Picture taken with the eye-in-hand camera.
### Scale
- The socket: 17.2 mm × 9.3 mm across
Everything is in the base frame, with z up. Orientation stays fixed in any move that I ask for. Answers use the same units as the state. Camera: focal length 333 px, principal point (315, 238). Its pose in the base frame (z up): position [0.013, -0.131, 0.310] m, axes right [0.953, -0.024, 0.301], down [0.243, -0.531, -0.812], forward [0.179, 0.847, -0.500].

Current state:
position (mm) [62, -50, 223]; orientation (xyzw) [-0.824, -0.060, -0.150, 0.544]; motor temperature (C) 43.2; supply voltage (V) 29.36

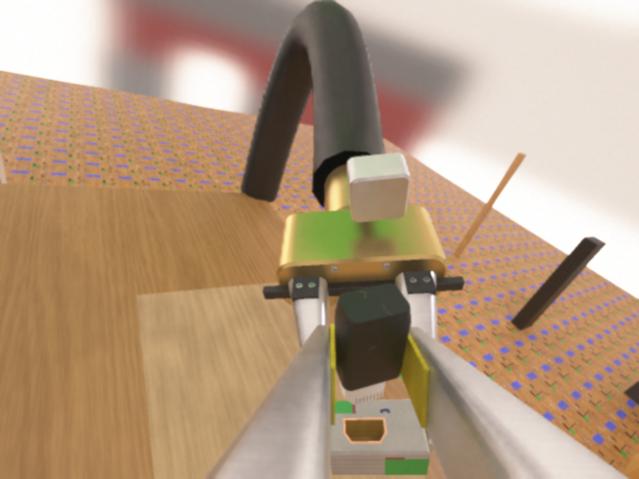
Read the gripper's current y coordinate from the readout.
-50 mm
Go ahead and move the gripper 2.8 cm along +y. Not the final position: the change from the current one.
[0, 28, 0]
